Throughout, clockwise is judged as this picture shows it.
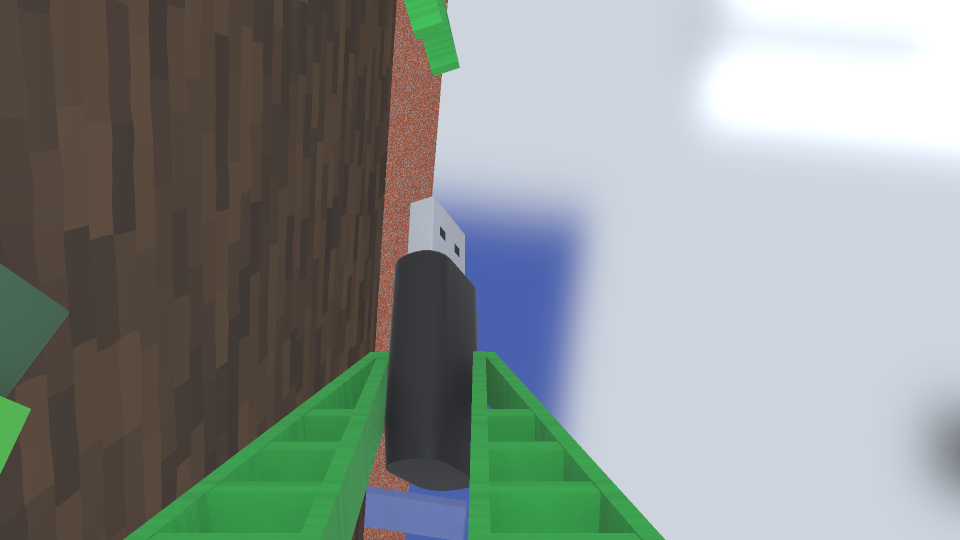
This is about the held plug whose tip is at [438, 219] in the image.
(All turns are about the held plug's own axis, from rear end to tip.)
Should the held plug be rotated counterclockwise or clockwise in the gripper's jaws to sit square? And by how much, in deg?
24.8 degrees clockwise
